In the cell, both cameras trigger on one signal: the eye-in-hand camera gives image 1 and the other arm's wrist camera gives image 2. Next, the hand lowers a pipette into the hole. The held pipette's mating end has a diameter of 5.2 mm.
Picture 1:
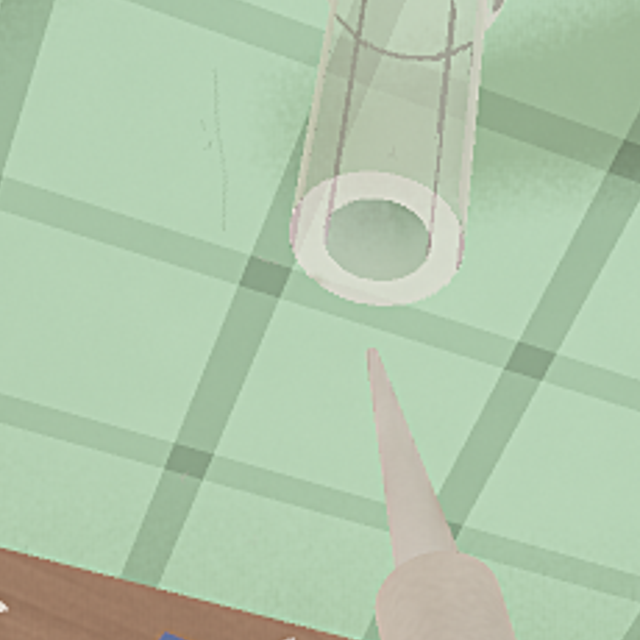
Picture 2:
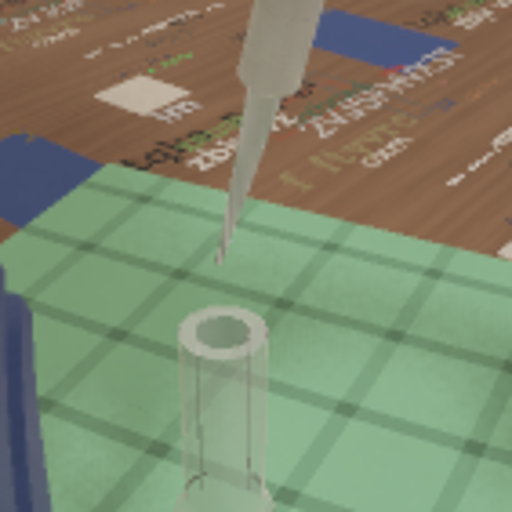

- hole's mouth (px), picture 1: [377, 240]
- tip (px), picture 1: [371, 353]
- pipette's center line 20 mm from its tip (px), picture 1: [404, 474]
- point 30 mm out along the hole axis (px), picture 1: [344, 479]
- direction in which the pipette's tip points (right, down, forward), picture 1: [-0.30, -0.51, 0.81]
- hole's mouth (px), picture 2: [223, 332]
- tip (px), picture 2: [218, 262]
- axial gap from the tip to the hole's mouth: 14.5 mm
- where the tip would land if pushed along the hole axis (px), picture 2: [220, 334]
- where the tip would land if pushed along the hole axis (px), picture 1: [386, 244]

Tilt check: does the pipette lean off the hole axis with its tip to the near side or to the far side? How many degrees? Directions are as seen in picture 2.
far side, 14°

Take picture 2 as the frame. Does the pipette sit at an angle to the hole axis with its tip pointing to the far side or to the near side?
far side

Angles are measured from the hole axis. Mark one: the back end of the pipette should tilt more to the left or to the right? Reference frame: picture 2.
left
